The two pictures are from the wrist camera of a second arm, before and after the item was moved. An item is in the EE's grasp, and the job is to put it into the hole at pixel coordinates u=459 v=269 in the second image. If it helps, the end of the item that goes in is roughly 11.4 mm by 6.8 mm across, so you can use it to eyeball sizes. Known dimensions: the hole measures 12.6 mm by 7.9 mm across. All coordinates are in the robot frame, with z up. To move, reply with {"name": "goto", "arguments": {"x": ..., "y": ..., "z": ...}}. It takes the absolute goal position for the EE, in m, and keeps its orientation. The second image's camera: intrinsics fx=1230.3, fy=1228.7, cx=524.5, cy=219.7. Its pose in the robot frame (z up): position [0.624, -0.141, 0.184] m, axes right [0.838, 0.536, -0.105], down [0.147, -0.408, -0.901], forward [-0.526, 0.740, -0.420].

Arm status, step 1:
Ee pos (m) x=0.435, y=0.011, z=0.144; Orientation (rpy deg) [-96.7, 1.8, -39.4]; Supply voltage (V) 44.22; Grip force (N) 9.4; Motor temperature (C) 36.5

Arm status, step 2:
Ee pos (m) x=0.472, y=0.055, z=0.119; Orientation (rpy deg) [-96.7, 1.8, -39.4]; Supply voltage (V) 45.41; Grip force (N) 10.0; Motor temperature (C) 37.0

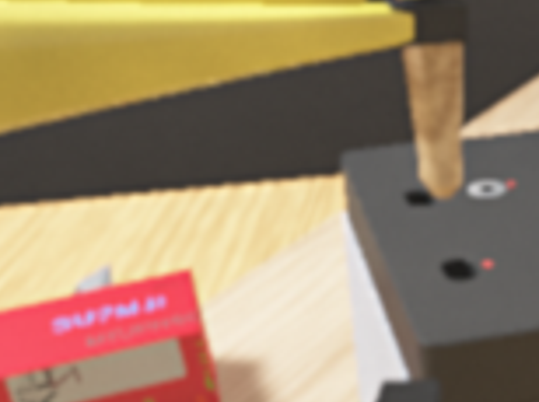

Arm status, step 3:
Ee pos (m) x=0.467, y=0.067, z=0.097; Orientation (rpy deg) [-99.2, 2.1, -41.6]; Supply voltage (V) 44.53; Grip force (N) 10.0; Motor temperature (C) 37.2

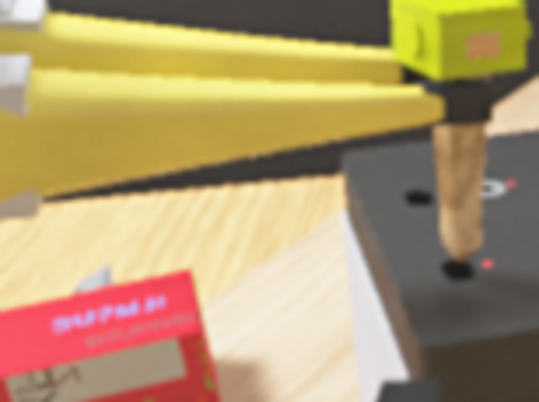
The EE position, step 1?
x=0.435, y=0.011, z=0.144
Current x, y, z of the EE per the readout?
x=0.467, y=0.067, z=0.097
